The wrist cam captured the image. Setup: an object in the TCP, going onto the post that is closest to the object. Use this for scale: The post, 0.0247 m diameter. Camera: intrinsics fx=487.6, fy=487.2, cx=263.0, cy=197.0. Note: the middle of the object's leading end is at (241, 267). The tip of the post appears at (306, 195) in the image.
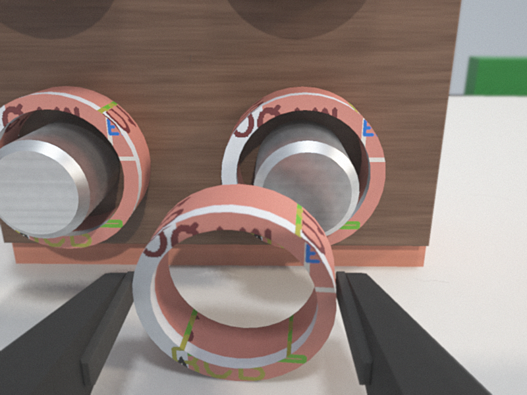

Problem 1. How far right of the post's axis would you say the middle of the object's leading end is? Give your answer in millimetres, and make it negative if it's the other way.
-14.9
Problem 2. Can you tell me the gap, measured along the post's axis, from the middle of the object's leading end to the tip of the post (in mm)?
6.7
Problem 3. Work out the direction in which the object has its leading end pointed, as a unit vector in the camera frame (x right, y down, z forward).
[0.10, -0.42, 0.90]
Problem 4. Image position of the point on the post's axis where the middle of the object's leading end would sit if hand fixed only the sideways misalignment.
(308, 206)
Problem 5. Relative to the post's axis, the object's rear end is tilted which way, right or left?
Left
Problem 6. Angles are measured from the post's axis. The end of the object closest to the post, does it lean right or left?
It leans right.
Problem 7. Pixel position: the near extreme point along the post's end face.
(307, 152)
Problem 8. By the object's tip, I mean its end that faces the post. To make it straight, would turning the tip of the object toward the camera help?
No
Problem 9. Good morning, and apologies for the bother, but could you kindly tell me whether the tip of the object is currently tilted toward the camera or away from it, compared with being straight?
Toward
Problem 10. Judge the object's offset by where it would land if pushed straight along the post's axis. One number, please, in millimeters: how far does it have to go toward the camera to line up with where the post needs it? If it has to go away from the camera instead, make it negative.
+15.0 mm
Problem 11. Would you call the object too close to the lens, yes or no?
No
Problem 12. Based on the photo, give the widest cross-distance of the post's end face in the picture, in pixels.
90
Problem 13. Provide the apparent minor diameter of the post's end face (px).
83
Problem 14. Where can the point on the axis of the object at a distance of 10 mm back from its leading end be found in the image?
(235, 293)
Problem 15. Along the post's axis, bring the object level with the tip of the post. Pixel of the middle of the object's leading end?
(243, 254)
